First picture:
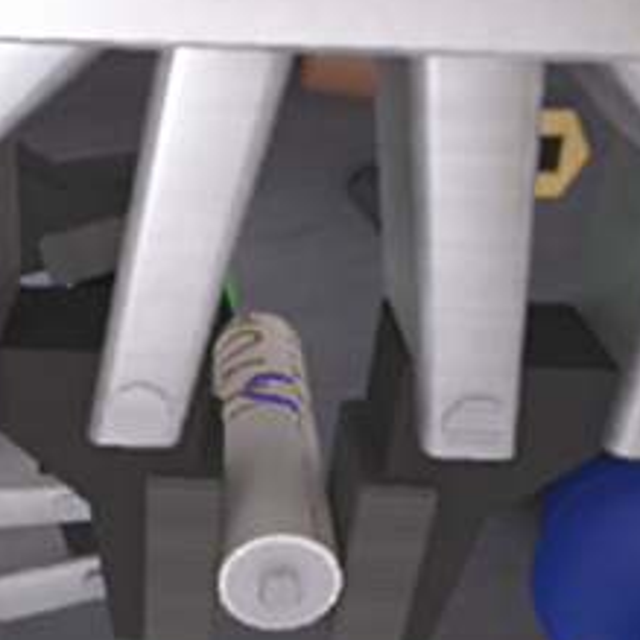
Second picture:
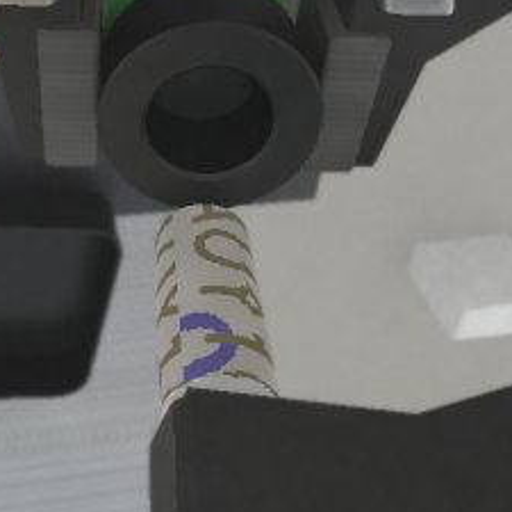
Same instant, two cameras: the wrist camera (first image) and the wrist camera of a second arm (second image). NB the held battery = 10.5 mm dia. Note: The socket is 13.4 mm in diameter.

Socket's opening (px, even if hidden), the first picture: (144, 370)
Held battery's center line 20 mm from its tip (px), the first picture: (265, 438)
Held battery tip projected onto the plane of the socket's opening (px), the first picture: (256, 347)
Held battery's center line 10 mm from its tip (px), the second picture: (208, 307)
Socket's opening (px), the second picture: (209, 125)

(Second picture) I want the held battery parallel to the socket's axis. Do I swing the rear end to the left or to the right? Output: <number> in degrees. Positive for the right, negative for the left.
0
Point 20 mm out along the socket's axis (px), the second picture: (232, 267)
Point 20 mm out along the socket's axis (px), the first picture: (135, 457)
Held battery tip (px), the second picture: (201, 237)

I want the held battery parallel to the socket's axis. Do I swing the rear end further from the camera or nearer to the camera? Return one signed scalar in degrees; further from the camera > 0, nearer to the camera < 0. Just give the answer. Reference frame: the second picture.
0

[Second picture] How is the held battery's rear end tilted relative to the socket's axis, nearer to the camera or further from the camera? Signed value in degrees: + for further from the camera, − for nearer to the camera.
0
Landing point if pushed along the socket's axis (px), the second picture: (200, 230)

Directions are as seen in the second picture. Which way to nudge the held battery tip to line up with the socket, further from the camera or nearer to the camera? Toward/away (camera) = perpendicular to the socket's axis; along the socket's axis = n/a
Nearer

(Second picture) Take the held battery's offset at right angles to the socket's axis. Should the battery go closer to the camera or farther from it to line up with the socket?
Closer

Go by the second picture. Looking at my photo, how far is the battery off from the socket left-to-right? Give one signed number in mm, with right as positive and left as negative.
-2.5 mm

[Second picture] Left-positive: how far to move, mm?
-2.5 mm
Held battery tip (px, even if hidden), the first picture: (256, 352)

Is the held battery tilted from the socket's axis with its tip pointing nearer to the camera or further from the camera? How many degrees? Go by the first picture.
0°

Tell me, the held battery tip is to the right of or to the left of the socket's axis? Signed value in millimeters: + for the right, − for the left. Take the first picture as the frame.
+14.0

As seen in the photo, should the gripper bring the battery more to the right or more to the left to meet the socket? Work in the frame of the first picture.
It should bring it more to the left.
